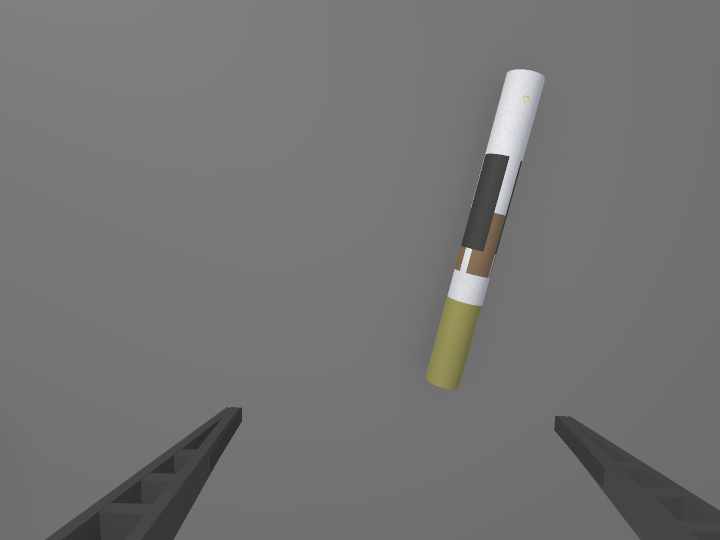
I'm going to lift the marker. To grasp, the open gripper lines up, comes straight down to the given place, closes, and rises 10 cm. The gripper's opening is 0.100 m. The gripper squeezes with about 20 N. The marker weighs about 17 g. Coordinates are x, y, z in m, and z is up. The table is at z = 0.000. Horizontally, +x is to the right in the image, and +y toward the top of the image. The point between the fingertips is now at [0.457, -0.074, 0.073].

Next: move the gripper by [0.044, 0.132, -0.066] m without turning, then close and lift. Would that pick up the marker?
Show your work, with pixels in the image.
Open fingertips: [378, 54] and [613, 57]
Their height above the table: 0.007 m
Way in: clear.
Between the pads: nothing. They close 0.004 m to the side of it.
Answer: No

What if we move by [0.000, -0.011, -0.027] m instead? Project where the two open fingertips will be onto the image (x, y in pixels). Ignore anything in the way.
[263, 409] and [523, 416]

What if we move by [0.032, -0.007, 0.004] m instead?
[341, 442] and [663, 451]

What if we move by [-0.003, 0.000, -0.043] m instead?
[264, 368] and [505, 374]

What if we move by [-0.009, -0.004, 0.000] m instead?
[215, 426] and [525, 435]
